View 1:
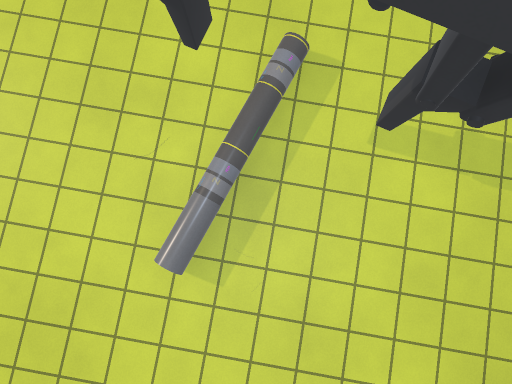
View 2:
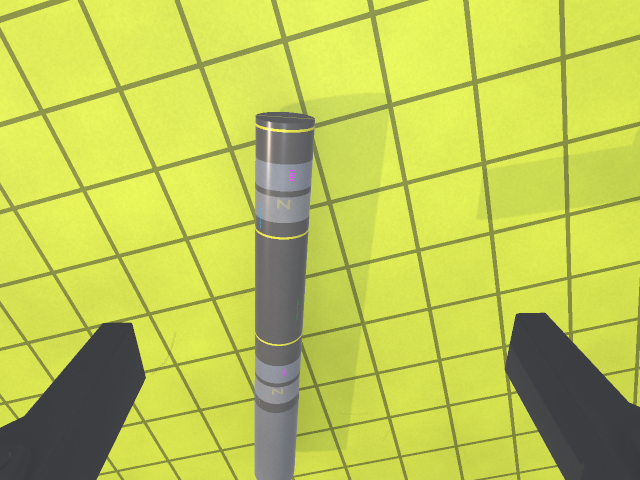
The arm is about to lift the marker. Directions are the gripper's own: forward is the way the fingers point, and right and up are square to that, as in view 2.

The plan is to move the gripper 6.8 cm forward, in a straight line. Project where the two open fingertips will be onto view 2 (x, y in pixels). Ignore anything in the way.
[209, 223] and [433, 217]

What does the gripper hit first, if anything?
The table

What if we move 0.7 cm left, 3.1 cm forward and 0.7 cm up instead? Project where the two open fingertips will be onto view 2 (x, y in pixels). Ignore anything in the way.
[149, 255] and [443, 248]

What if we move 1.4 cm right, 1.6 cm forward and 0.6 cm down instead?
[222, 325] and [536, 317]

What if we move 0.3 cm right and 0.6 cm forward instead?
[162, 333] and [512, 325]
